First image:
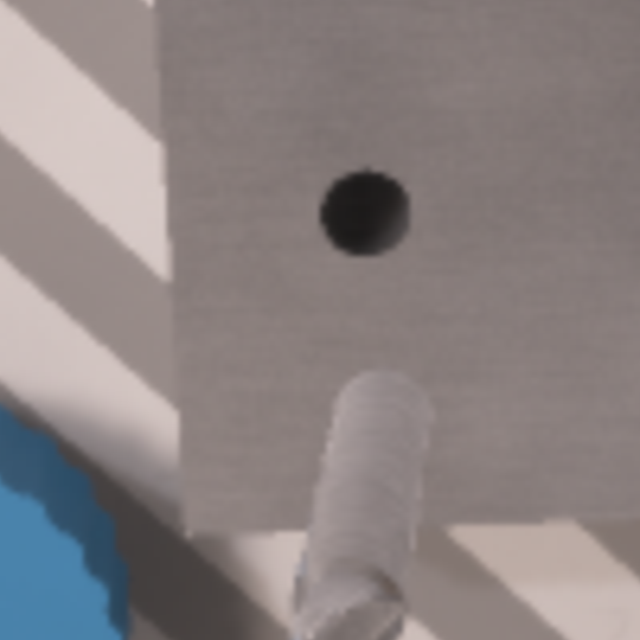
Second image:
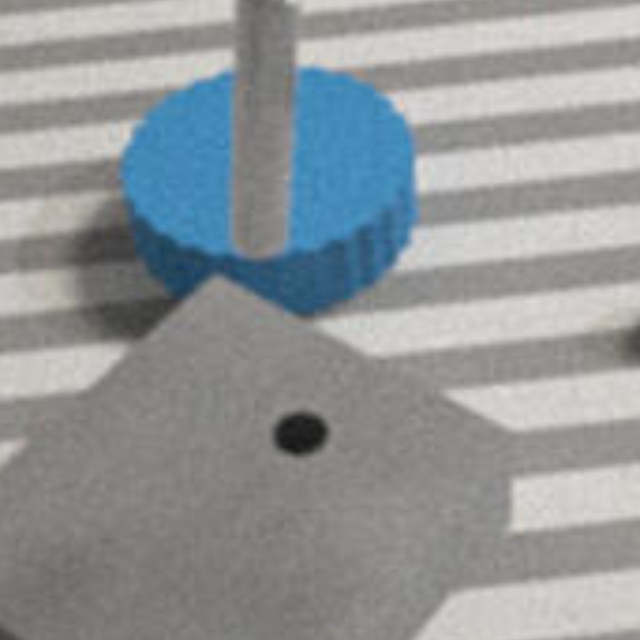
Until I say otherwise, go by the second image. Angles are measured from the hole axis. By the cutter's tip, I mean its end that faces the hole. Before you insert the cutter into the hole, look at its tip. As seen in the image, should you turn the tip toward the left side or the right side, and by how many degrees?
The right side, 8 degrees
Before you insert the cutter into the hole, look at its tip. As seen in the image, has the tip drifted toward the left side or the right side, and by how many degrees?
The left side, 8 degrees
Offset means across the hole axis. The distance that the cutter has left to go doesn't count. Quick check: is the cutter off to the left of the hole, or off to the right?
It's off to the left.
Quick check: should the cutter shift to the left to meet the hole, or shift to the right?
It should shift to the right.
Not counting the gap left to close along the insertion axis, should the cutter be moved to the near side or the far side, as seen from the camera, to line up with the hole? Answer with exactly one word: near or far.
near
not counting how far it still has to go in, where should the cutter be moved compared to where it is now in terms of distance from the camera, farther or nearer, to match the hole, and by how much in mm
nearer, 2.5 mm
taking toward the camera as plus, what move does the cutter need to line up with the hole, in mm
+2.5 mm
